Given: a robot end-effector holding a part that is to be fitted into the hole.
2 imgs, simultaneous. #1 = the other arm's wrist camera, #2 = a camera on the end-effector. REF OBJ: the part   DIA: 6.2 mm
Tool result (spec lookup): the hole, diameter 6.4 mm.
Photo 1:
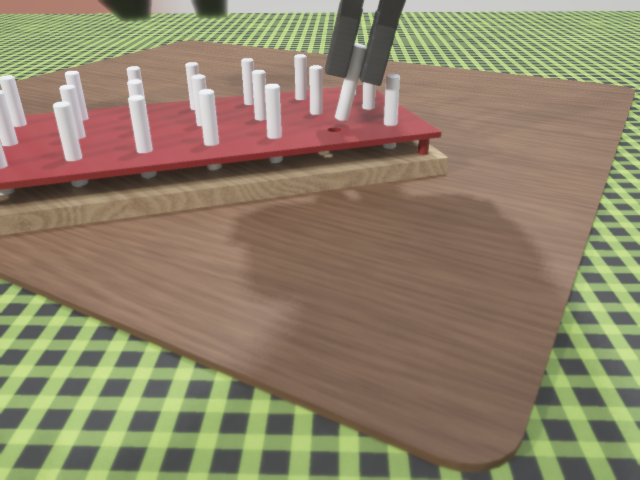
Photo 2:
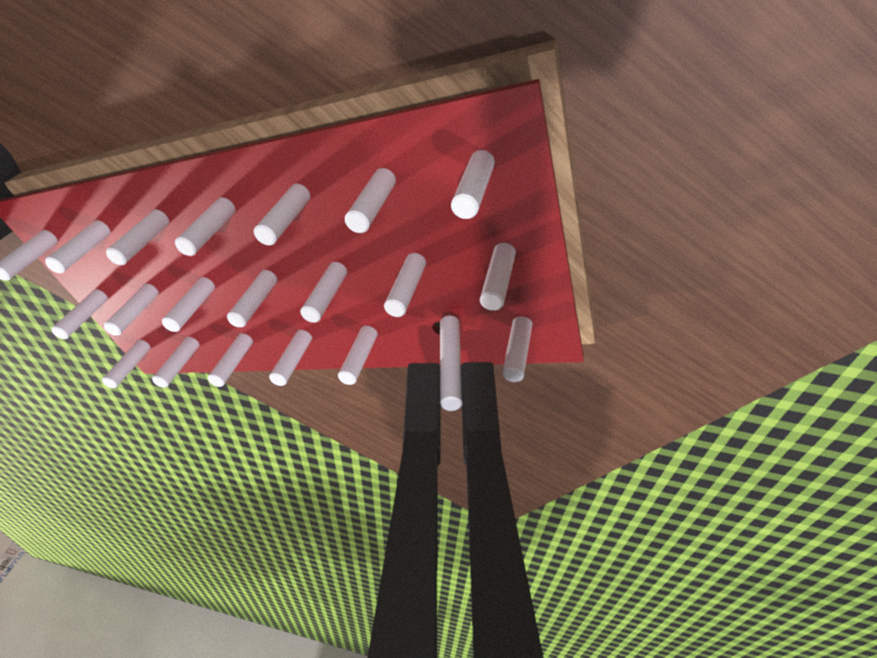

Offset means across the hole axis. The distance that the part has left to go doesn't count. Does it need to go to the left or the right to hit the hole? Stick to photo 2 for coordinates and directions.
left
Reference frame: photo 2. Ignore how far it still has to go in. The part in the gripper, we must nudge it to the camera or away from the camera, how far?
Away from the camera, 7 mm.
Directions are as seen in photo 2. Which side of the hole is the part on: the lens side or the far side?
the lens side
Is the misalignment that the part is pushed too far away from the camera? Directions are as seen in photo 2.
No
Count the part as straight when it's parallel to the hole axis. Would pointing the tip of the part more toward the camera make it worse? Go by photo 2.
No
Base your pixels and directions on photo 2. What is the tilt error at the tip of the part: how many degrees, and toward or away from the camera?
3° away from the camera
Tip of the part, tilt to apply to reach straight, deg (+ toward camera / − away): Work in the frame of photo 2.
3°
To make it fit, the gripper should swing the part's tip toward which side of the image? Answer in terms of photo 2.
Right
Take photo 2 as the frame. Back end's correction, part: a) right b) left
b
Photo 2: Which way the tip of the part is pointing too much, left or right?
It points too much to the left.
